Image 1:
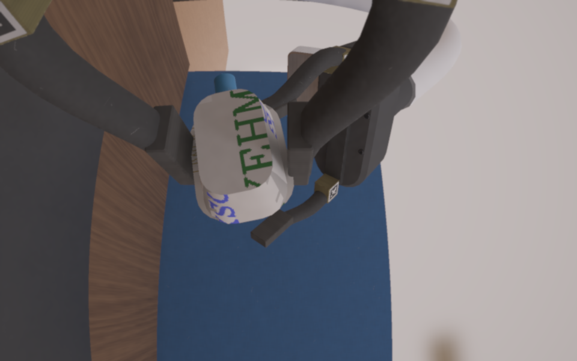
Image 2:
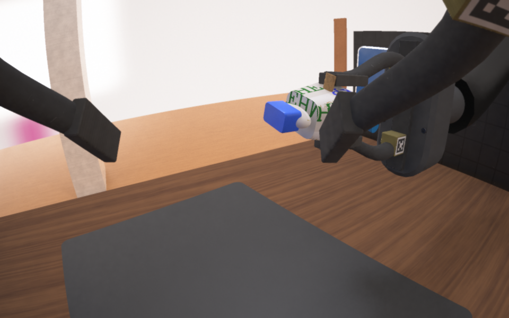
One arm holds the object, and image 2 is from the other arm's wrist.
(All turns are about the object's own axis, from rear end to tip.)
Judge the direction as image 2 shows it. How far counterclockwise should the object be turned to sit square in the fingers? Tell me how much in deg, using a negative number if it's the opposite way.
12

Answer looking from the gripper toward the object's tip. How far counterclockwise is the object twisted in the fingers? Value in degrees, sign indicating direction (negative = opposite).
12

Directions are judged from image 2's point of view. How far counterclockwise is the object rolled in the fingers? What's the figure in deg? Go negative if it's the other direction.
-12
